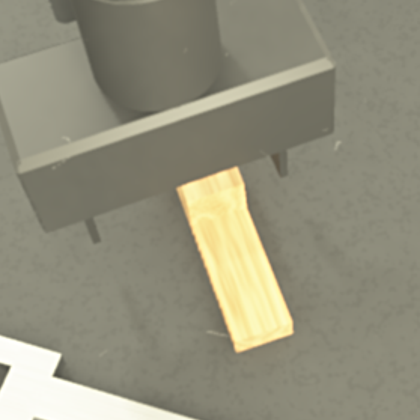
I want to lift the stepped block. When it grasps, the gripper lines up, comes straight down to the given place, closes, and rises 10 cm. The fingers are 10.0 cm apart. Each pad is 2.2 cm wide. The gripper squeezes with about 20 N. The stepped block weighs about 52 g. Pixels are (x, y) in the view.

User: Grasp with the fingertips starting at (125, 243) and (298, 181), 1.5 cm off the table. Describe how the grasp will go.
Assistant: It's held firmly, and lifts cleanly.
